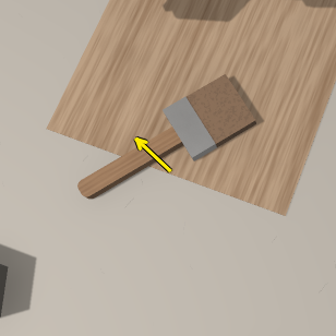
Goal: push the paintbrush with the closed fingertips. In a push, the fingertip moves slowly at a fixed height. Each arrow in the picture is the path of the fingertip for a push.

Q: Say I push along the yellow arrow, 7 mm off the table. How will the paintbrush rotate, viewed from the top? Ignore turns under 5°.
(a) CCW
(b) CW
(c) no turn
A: b
